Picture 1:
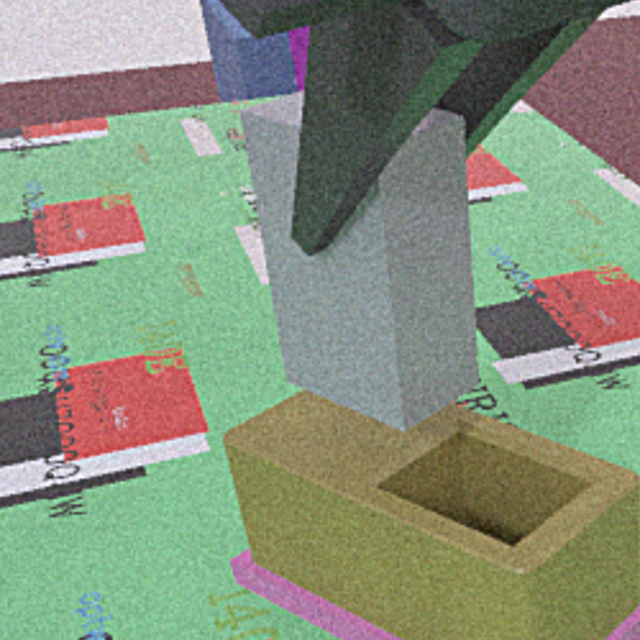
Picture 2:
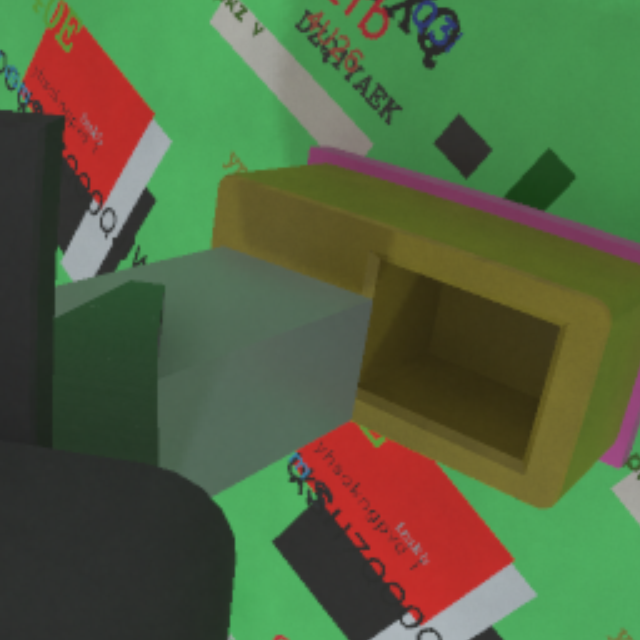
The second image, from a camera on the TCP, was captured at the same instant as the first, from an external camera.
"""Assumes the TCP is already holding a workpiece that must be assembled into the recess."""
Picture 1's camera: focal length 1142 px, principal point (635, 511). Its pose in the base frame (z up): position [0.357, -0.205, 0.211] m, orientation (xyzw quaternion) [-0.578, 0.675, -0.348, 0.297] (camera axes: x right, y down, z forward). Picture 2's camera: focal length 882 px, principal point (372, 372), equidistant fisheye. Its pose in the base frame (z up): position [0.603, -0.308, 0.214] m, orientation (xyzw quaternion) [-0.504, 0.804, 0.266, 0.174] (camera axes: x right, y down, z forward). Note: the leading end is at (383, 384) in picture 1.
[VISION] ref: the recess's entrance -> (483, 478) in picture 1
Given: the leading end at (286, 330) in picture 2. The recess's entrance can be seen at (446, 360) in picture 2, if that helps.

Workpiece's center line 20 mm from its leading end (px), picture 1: (375, 313)
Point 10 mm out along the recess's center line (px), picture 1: (480, 444)
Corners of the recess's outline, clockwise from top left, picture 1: (373, 479), (458, 424), (593, 476), (512, 540)
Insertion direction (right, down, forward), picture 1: [0.00, 0.81, 0.58]
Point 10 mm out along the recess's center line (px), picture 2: (424, 372)
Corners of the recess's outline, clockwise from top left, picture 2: (375, 260), (557, 328), (519, 464), (351, 388)
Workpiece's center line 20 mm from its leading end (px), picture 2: (227, 352)
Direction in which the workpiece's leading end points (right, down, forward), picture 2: [0.52, -0.26, 0.81]
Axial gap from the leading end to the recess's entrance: 17 mm
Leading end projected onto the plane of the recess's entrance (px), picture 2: (331, 314)
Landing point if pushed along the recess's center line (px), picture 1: (391, 441)

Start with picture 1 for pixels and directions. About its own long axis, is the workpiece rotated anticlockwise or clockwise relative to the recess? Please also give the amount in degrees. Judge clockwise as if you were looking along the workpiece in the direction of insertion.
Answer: Anticlockwise, 1 deg

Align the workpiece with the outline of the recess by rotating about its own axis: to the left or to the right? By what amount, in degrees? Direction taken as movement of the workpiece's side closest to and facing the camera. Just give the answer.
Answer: Left, 1 deg

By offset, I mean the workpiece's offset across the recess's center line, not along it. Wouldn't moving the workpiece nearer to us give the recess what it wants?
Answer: Yes
